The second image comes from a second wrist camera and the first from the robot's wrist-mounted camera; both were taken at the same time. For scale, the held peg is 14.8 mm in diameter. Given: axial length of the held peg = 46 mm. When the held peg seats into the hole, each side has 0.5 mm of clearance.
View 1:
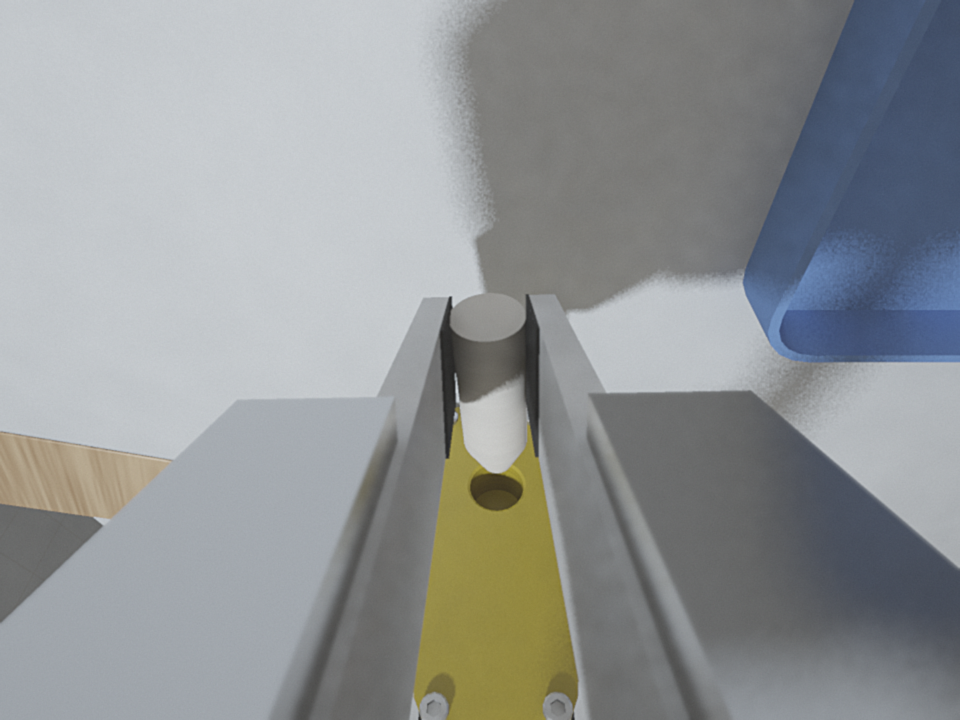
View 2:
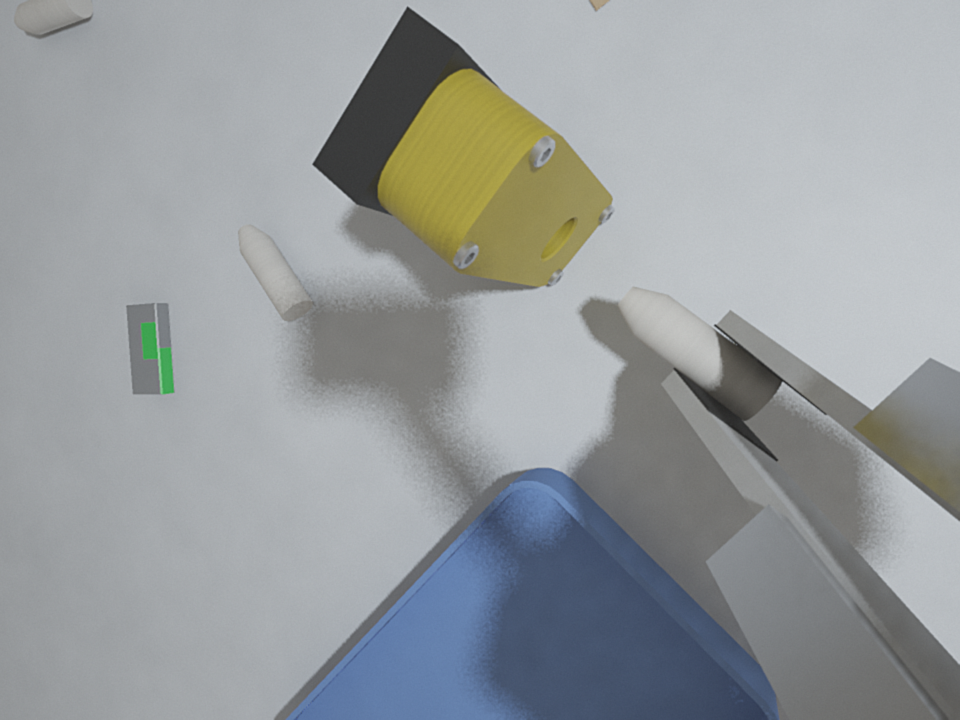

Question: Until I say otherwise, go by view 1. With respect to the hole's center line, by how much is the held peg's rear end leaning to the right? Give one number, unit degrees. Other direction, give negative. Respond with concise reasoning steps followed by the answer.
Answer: Tip at (497, 460)
30 mm back along its center line: (491, 374)
If it were straight, that would be at (496, 379)
The difference has a component of 5.2 px to the left
At about 4.75 px/mm, that's 5.2 / 4.75 = 1.1 mm
Its rear end leans asin(1.1 / 30) = 2° that way, so its tip points to the right
Answer: -2

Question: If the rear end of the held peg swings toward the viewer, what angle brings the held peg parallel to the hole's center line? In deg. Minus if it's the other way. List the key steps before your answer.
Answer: If it were straight, the held peg would be seen about 34° from end-on
It's seen about 37° from end-on
Its rear end leans 37 - 34 = 3° away from the viewer, so its tip points toward the viewer
Answer: +3

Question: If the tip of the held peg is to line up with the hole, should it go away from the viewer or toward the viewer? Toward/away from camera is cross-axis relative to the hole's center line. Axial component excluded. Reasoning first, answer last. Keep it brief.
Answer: View 1: tip at (497, 460), hole at (496, 485)
View 2: tip at (625, 296), hole at (559, 239)
Let g be the gap along the axis, d the offset away from view 1's camera, and s the offset to the right in view 1
s ≈ 0.2 mm
In view 1 it looks 5.9 mm out along the axis: 0.53 g + 0.85 d = 5.9
In view 2 it looks 24.7 mm out along the axis: 0.96 g + 0.26 d + 0.01 s = 24.7
Solving: g = 28.7 mm, d = -10.9 mm
Answer: Away
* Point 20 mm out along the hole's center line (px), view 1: (496, 445)
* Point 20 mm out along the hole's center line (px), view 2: (608, 279)
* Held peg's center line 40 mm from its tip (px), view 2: (744, 386)
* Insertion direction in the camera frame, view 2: [-0.71, -0.66, 0.25]
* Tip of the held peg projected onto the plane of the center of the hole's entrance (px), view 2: (550, 235)
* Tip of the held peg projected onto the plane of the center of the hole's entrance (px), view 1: (497, 518)

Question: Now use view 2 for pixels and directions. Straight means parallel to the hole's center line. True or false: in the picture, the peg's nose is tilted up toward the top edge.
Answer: False

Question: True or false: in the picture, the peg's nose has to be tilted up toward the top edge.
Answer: True
